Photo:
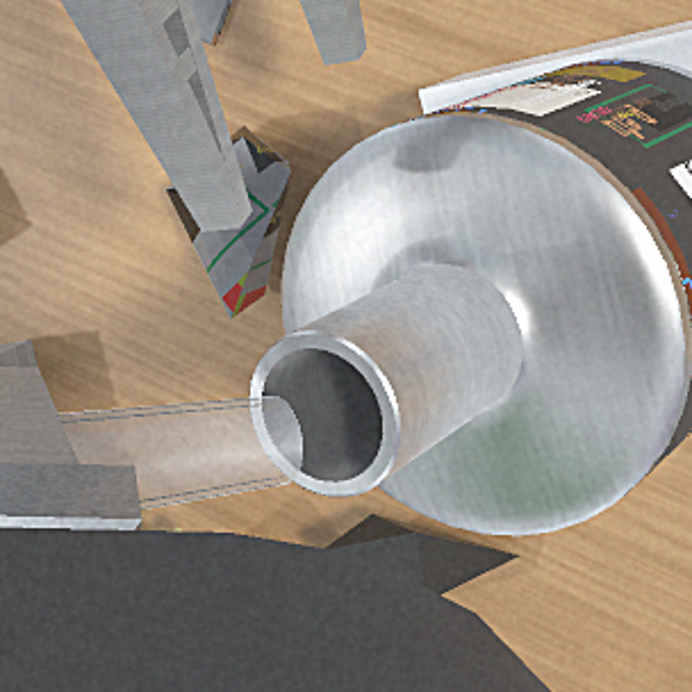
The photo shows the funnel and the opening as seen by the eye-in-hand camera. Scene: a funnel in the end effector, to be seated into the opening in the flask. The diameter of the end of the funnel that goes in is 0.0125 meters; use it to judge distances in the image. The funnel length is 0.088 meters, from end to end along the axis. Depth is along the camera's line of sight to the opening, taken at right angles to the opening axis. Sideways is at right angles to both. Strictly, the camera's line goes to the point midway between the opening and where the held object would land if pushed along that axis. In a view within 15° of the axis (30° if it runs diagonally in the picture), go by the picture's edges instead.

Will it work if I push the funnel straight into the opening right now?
Not yet. Tilt the funnel's back end 19.1 degrees toward the bottom of the picture and 18.5 degrees toward the viewer, pivoting on its leading end. Shift the funnel 3.5 mm toward the viewer. Then slide it straight in.
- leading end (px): (277, 440)
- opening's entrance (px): (320, 415)
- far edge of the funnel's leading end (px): (258, 457)
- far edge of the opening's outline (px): (273, 443)
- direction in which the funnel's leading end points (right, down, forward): [0.89, -0.03, 0.45]
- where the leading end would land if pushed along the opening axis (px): (298, 427)
